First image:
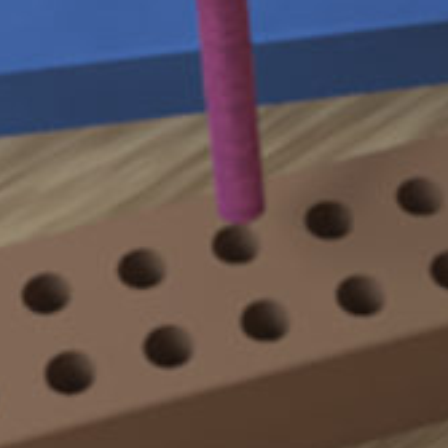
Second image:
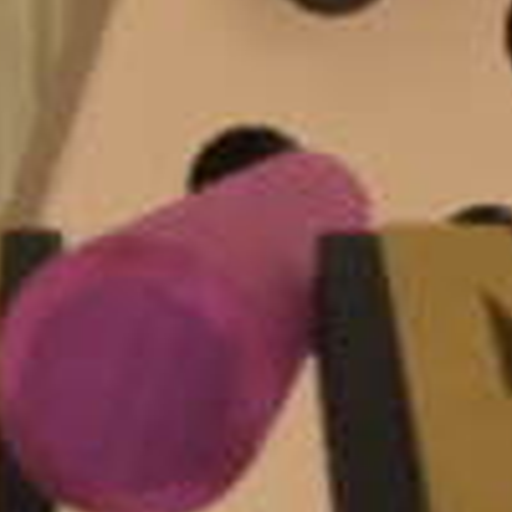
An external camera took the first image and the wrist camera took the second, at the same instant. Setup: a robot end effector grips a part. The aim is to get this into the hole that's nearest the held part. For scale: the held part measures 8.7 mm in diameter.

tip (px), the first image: x=242, y=213
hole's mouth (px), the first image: x=236, y=244
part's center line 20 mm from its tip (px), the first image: x=233, y=121
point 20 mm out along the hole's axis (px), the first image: x=233, y=174
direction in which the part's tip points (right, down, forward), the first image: [0.08, 0.84, 0.54]
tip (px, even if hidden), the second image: x=306, y=216
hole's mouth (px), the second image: x=251, y=190
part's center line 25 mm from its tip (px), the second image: x=275, y=245
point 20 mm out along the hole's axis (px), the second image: x=297, y=243
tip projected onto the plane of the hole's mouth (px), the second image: x=280, y=189
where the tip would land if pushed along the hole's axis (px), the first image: x=243, y=251
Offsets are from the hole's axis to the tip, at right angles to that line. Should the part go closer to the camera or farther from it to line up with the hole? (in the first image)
Farther
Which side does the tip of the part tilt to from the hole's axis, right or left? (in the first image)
right
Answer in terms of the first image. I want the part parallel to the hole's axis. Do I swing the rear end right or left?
right
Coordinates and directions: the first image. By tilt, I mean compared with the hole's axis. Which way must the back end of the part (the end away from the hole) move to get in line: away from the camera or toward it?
Toward it
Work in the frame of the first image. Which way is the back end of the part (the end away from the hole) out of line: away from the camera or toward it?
Away from the camera
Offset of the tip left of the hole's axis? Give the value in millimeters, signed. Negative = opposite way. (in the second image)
-2
